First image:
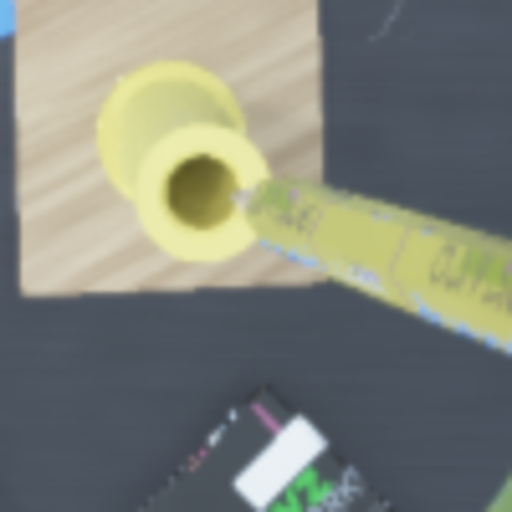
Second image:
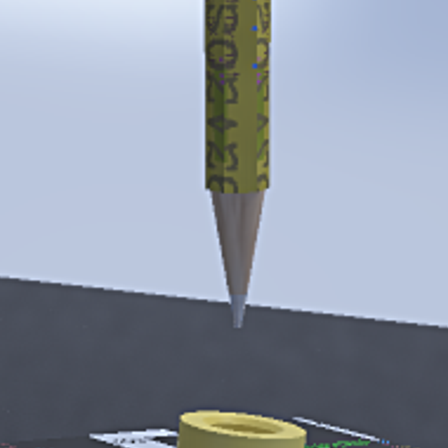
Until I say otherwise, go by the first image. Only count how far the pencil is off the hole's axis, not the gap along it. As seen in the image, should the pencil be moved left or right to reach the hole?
Left
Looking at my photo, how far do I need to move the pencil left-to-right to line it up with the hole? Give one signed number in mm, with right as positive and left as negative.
-2.2 mm
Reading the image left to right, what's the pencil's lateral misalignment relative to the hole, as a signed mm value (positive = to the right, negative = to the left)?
+2.2 mm
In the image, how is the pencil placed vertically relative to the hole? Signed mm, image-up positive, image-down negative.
+2.0 mm
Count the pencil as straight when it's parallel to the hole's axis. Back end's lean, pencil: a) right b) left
a
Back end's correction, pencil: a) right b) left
b
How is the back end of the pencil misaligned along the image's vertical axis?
Tilted up
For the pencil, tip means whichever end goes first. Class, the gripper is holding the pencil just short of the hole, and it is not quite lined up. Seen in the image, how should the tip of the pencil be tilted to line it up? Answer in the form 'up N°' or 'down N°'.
up 6°
